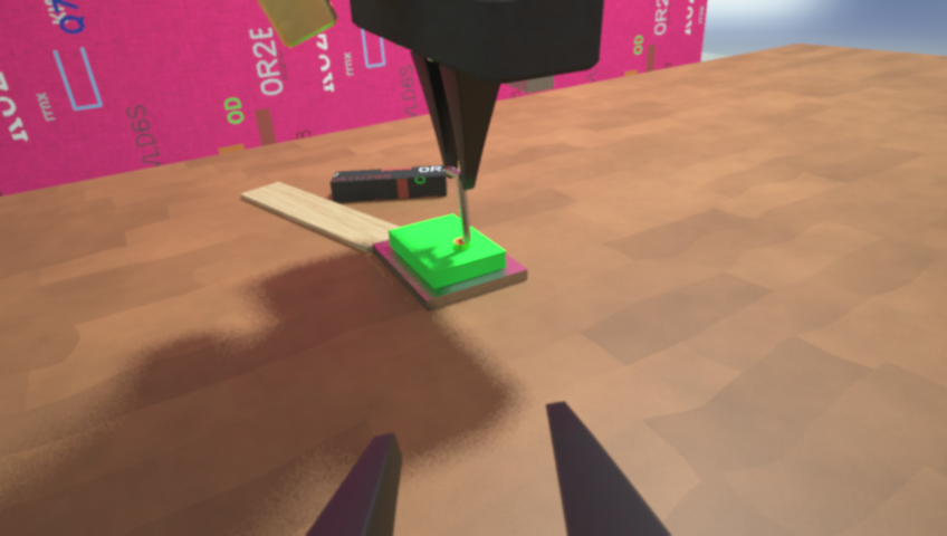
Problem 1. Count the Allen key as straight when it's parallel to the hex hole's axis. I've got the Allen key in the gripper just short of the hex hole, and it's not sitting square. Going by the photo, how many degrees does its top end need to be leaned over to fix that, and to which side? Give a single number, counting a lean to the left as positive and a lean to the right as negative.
-2.2°
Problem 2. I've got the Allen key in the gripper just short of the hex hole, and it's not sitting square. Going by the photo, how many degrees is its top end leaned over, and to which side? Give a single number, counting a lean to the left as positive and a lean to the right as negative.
2.2°
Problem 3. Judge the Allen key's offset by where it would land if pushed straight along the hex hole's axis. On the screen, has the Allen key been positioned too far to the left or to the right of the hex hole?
It has been positioned too far to the right.
